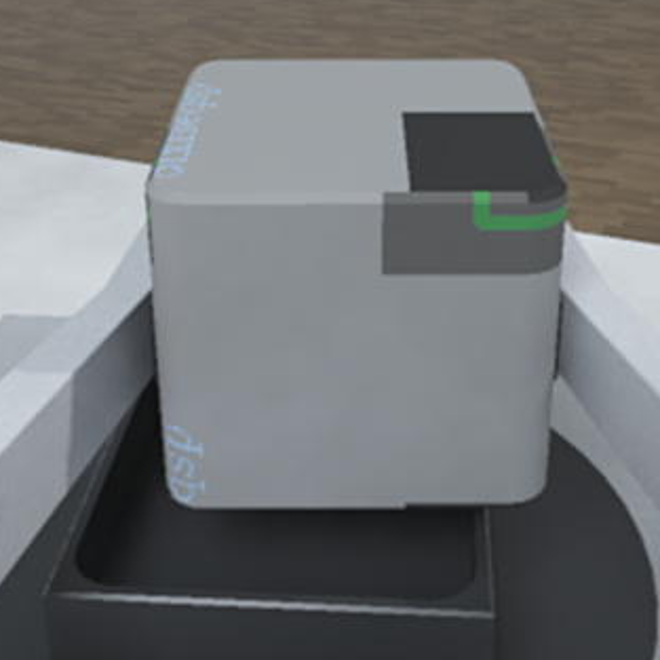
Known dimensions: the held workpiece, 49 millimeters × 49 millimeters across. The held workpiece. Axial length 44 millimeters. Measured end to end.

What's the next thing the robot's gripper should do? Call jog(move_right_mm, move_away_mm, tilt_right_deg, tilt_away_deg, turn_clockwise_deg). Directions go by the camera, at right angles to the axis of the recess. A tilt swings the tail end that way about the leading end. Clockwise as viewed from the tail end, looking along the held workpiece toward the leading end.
jog(-9.3, -8.2, 0, 1, 4)
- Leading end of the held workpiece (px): (356, 398)
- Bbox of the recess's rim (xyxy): [61, 356, 478, 602]
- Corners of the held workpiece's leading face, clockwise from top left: (213, 314), (499, 314), (542, 508), (170, 508)
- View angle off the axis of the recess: 53°
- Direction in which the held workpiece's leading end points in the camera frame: [0.00, 0.93, 0.38]
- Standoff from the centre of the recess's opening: 4 mm
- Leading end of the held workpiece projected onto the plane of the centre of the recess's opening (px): (356, 424)
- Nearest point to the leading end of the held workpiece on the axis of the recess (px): (291, 434)
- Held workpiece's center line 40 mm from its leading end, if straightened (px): (356, 144)
